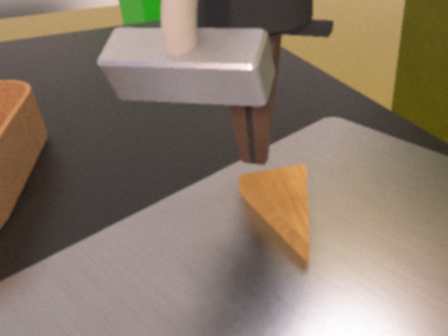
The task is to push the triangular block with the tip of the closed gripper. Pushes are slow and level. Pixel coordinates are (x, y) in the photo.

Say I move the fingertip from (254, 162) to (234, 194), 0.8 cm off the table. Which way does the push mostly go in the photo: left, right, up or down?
down

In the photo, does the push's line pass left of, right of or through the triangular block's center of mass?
Left of it

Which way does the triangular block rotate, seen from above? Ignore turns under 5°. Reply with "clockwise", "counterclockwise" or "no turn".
counterclockwise
